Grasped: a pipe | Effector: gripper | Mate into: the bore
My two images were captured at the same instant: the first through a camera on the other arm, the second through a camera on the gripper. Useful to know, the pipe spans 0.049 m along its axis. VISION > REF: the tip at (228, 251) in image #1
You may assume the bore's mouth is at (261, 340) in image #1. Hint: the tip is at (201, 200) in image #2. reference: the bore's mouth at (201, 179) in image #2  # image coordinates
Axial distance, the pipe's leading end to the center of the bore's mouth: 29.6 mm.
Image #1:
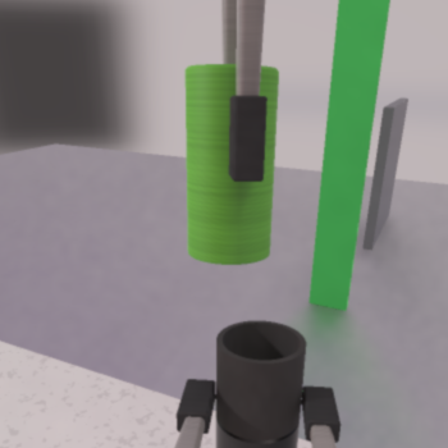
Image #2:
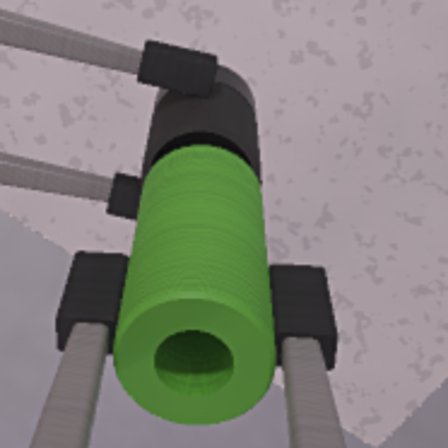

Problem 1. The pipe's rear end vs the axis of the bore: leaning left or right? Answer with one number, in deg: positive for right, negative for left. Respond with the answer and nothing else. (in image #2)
0
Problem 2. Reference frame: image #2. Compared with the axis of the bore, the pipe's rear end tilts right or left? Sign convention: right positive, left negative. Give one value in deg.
0
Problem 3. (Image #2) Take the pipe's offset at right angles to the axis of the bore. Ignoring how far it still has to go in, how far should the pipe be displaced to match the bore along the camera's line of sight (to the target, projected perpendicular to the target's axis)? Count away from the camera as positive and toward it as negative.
+11 mm
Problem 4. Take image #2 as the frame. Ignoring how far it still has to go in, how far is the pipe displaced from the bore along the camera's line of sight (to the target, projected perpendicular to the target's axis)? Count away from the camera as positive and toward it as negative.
-11 mm
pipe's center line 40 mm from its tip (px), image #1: (231, 106)
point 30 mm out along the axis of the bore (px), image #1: (265, 250)
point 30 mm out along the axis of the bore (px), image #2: (197, 247)
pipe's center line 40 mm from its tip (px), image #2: (195, 324)
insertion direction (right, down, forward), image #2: [0.08, -0.34, 0.94]
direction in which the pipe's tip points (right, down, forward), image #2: [0.08, -0.34, 0.94]
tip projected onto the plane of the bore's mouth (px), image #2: (204, 138)
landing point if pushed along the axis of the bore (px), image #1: (227, 340)
